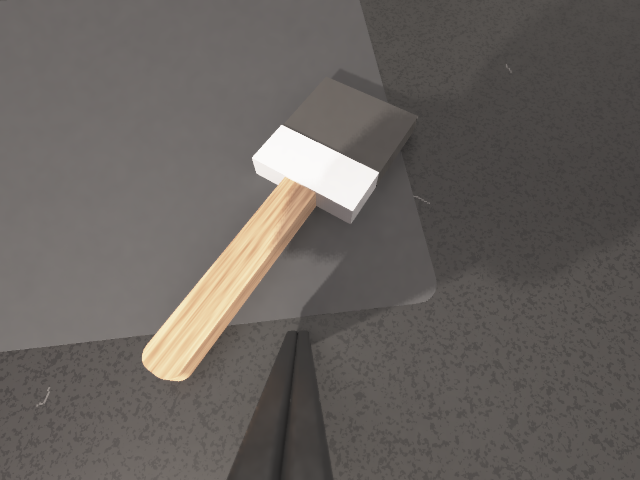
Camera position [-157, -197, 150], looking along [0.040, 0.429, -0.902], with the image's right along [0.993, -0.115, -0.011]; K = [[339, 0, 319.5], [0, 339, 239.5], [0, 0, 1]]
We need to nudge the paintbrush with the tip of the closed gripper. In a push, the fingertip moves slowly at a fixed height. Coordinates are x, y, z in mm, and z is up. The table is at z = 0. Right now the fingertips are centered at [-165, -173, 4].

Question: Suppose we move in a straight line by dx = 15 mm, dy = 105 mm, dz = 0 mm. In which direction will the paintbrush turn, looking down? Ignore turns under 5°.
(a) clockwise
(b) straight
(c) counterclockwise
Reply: b
